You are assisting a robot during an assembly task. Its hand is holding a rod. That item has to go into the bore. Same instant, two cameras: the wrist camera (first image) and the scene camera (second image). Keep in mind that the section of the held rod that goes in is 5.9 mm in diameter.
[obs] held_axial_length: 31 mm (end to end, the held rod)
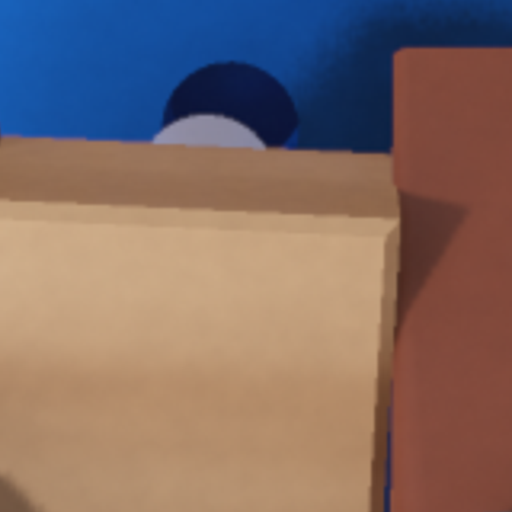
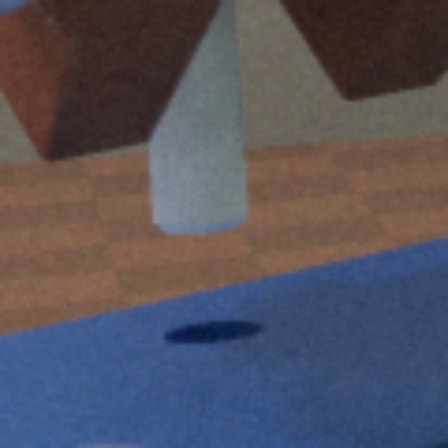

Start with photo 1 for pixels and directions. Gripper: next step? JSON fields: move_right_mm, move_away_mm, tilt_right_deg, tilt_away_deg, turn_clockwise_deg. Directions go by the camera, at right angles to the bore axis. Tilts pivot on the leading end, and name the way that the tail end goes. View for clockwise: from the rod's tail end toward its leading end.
{"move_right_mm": 0.5, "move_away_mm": -0.6, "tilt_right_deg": -2, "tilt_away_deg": 2, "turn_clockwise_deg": 0}
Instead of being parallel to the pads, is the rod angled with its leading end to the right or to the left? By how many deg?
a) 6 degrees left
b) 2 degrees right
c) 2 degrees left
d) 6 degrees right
c
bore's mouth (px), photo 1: (230, 128)
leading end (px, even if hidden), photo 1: (206, 179)
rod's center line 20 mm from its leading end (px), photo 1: (190, 315)
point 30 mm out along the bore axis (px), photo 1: (179, 343)
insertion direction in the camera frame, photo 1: [0.00, -0.17, 0.99]
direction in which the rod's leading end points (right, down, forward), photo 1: [-0.04, -0.15, 0.99]
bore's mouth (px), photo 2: (213, 332)
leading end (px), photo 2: (201, 227)
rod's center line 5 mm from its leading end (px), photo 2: (196, 147)
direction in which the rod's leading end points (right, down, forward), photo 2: [0.06, 1.00, 0.01]
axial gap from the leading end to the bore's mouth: 6.7 mm
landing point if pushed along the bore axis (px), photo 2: (210, 335)
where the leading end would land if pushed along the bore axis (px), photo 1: (216, 138)
